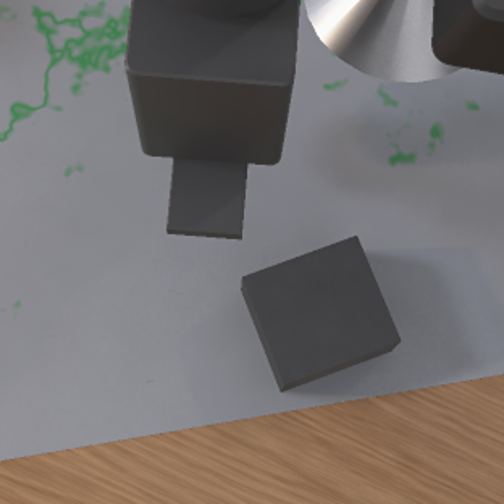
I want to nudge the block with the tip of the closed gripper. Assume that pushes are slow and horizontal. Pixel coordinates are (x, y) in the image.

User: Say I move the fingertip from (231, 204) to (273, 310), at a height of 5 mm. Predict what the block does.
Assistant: It slides, and turns counterclockwise by about 40° (seen from above).
